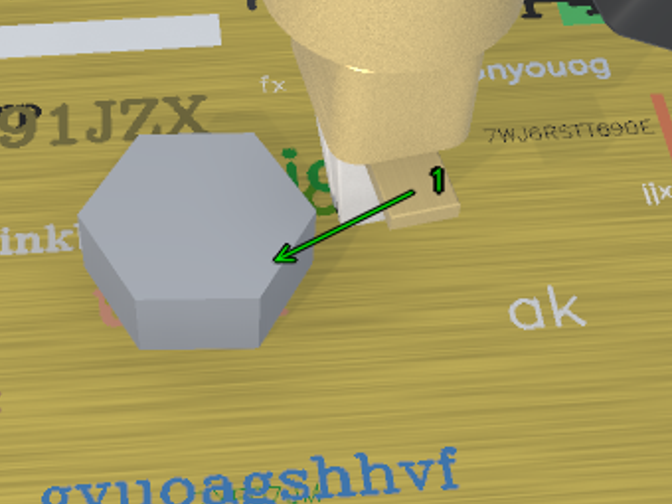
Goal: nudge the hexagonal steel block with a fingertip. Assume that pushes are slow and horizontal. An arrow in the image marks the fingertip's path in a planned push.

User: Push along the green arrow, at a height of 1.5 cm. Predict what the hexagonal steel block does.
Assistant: It slides, and turns clockwise by about 20° (seen from above).
